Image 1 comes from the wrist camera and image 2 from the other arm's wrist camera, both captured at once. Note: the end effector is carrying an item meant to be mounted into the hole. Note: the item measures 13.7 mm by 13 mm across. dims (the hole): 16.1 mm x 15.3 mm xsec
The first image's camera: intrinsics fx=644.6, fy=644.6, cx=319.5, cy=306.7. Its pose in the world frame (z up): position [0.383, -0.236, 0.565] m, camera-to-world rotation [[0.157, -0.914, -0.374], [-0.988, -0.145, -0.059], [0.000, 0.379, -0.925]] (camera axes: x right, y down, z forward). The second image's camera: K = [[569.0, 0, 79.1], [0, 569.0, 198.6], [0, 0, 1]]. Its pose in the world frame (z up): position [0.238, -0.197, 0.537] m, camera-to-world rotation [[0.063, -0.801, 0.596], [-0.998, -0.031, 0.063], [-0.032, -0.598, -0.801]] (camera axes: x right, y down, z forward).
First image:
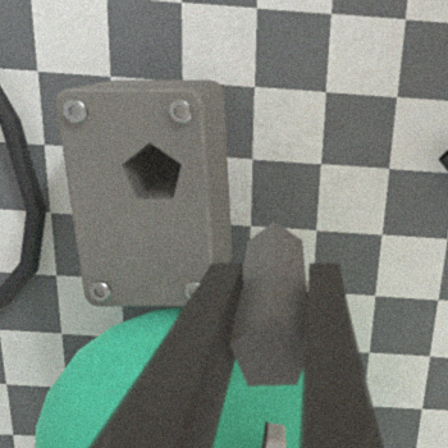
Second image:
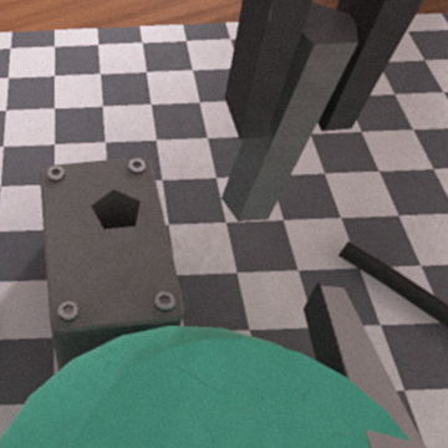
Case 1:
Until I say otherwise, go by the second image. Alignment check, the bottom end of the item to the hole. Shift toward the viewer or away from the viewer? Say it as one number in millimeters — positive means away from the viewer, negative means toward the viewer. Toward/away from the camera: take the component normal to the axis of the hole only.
3
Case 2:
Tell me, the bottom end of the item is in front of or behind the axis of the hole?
in front
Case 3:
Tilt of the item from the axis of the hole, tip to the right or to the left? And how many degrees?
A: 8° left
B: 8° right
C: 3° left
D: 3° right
C
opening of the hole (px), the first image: (152, 174)
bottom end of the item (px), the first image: (275, 249)
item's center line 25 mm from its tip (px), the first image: (274, 284)
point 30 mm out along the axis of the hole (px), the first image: (121, 199)
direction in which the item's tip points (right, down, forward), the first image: [-0.05, -0.39, 0.92]
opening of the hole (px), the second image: (116, 210)
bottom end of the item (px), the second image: (247, 203)
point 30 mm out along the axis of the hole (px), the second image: (119, 146)
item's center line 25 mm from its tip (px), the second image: (274, 141)
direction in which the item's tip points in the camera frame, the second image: [-0.02, 0.60, 0.80]
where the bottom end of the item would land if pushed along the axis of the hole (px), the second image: (234, 240)
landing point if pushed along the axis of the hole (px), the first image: (279, 229)
